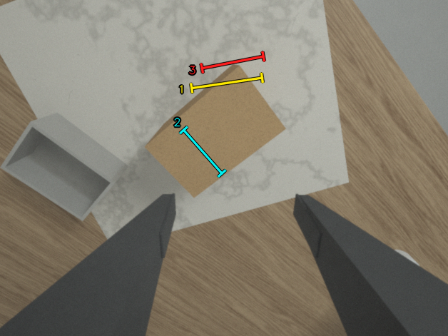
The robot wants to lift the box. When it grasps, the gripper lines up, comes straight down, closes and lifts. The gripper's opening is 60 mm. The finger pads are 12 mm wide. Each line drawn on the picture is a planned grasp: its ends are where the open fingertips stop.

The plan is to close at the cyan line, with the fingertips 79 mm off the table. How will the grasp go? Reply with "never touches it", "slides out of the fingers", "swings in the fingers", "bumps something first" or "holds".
bumps something first
